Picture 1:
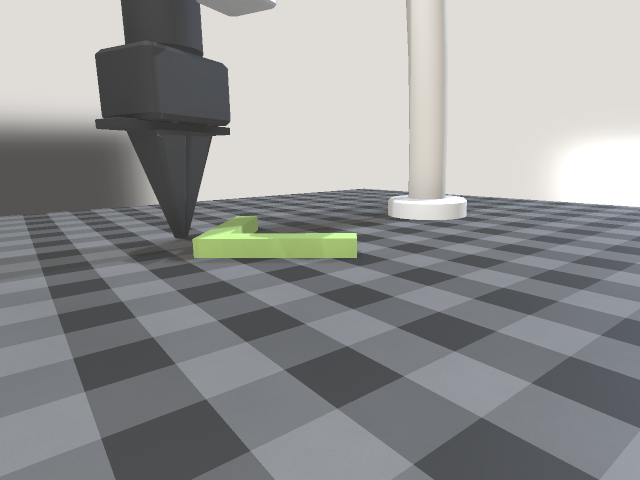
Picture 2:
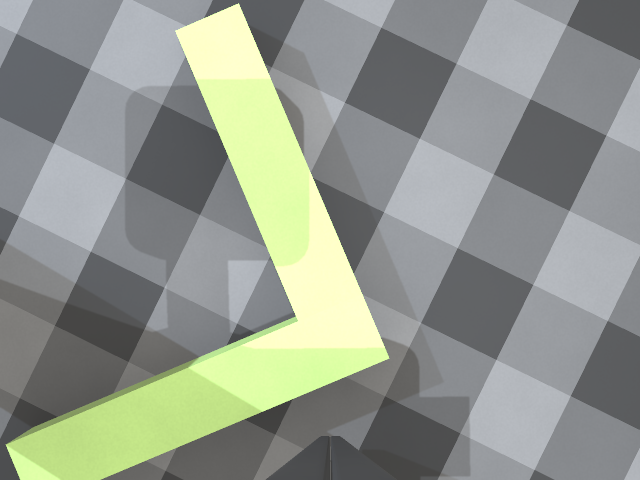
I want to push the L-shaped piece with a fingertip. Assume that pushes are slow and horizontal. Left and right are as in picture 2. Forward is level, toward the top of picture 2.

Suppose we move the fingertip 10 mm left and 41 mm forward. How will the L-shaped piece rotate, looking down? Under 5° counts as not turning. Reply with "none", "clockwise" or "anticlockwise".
anticlockwise

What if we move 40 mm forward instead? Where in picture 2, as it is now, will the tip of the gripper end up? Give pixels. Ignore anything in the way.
(330, 318)

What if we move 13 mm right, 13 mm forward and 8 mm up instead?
(375, 416)
